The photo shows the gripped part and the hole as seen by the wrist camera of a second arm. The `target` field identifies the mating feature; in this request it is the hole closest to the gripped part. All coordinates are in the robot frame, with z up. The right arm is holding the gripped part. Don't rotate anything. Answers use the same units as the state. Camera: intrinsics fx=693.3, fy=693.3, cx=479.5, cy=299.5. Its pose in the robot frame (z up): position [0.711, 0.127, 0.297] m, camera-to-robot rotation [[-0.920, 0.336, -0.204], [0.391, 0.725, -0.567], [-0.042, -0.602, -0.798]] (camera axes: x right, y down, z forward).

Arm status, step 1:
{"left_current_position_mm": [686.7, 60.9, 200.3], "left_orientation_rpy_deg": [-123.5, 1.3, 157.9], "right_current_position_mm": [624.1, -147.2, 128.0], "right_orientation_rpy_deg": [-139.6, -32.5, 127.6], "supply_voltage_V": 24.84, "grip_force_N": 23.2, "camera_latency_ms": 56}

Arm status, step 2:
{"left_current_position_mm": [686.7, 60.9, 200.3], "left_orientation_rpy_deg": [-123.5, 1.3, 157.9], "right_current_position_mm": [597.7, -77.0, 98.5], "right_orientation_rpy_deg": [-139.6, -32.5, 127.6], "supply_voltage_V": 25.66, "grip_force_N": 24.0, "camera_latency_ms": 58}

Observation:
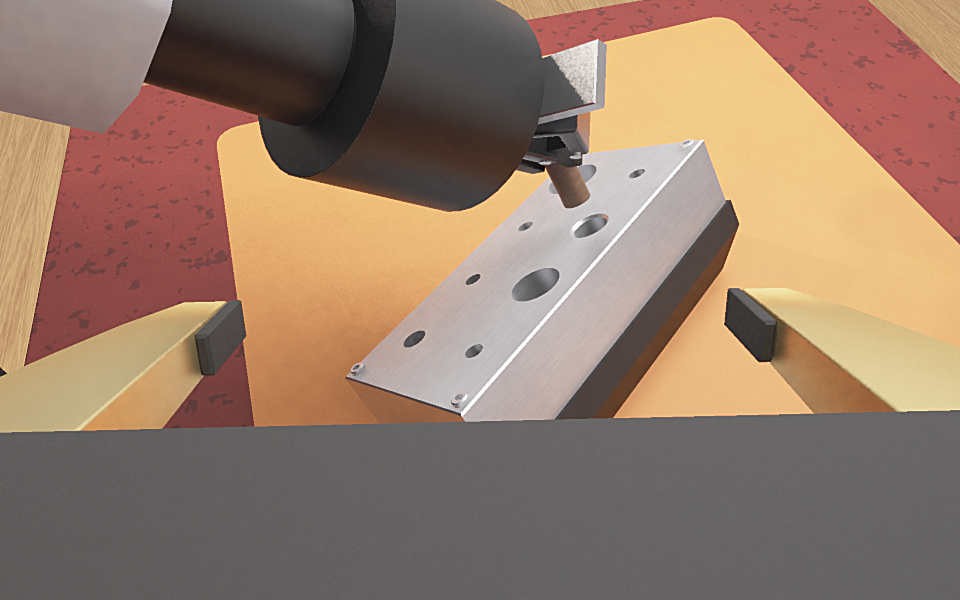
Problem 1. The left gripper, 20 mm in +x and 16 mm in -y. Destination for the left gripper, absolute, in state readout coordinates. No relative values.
[706.7, 44.9, 200.3]
